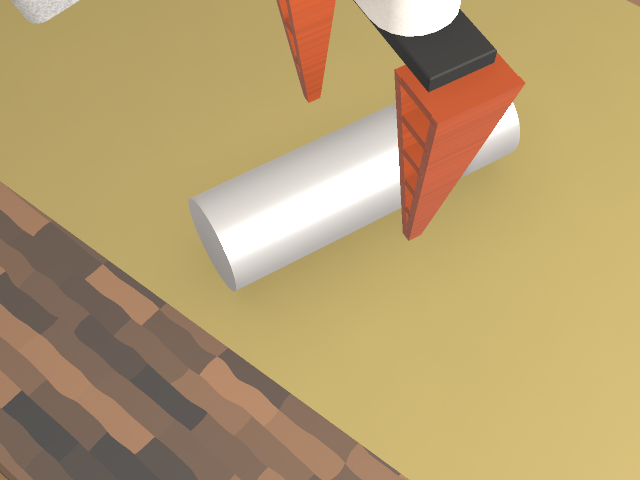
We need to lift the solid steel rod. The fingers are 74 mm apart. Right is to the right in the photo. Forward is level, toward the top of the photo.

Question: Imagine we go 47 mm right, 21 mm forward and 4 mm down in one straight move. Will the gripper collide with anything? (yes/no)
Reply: no
